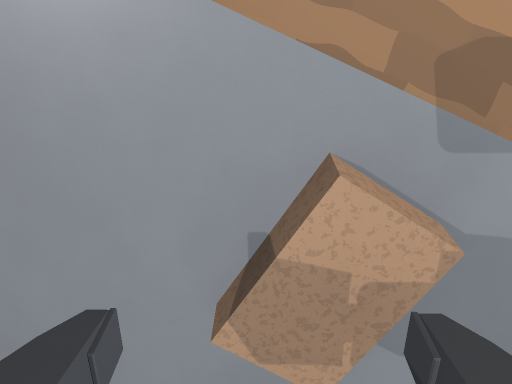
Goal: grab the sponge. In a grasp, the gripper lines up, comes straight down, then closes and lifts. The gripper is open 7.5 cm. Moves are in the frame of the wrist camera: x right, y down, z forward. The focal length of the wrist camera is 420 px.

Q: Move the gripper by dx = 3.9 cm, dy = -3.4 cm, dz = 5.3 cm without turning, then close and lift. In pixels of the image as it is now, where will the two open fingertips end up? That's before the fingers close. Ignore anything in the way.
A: (263, 196) and (458, 197)

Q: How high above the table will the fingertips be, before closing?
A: 1.5 cm

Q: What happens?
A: It slips out as the fingers close.
